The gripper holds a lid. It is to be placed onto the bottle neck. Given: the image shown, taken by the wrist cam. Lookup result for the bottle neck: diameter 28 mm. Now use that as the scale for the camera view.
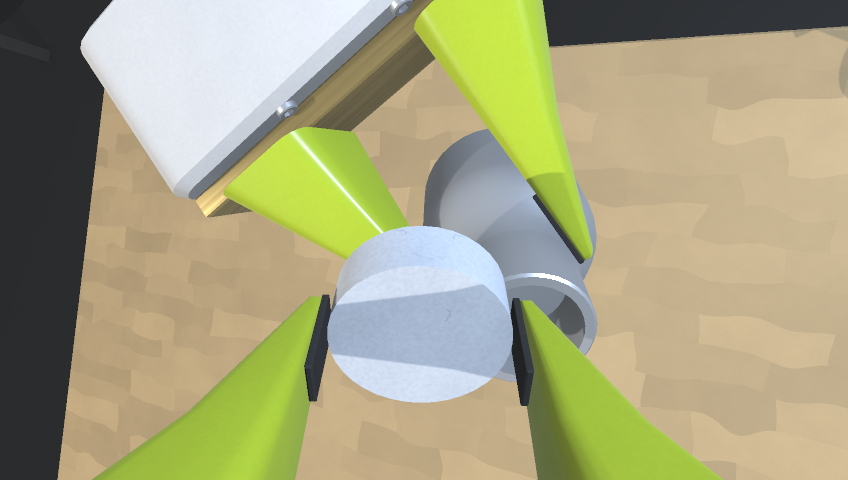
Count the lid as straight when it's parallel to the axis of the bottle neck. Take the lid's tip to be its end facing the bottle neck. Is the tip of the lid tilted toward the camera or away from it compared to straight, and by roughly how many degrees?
Toward the camera, 5°
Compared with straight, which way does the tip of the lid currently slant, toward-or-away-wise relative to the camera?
Toward the camera
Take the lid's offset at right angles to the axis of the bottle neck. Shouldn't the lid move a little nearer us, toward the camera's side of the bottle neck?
No
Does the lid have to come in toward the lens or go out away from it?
out
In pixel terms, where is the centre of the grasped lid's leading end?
[421, 296]
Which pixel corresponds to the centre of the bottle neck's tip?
[527, 332]
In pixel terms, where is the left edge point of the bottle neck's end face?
[461, 338]
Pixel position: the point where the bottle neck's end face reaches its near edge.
[525, 277]
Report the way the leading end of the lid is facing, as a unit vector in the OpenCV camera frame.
[0.01, -0.56, 0.83]
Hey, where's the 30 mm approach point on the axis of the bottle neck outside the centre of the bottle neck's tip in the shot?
[554, 453]
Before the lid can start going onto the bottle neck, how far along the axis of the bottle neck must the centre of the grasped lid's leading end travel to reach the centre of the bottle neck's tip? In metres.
0.001 m
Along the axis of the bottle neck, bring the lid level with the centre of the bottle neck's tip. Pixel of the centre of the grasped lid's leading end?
[421, 291]
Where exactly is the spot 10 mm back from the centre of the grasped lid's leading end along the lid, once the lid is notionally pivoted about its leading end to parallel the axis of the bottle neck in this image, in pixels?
[419, 328]
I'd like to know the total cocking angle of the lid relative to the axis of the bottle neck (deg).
5 degrees
